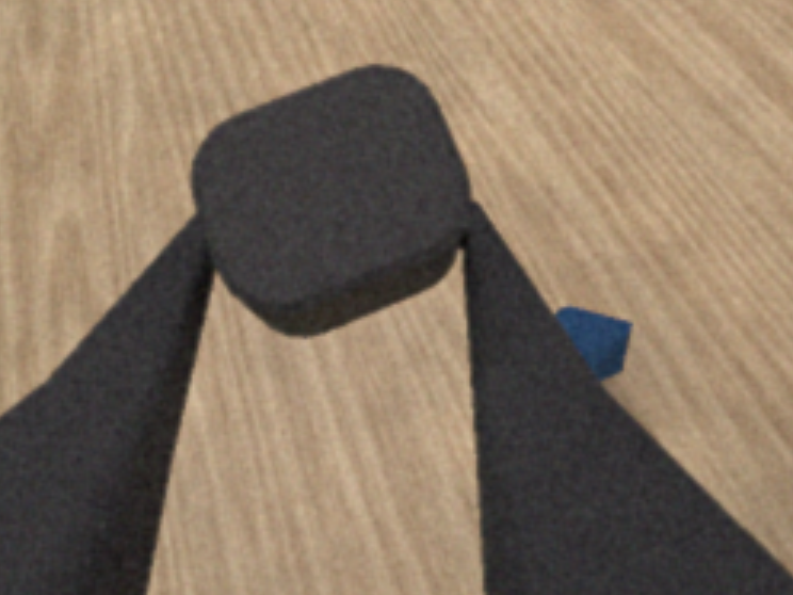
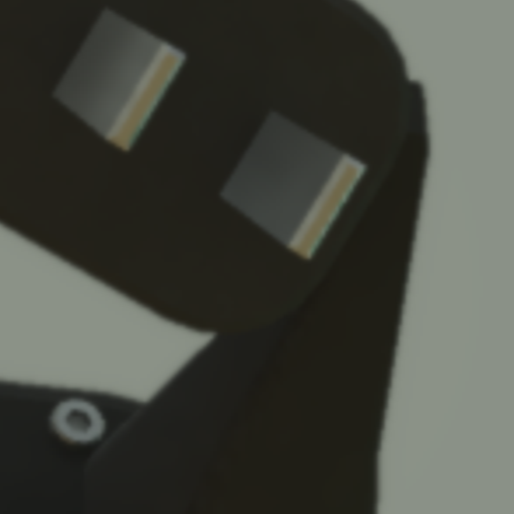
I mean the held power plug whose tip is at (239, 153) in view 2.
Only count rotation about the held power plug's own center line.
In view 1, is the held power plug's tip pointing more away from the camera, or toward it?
Away
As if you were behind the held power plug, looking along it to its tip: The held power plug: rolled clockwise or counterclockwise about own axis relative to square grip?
Counterclockwise
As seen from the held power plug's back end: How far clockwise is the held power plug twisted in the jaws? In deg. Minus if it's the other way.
-22.4
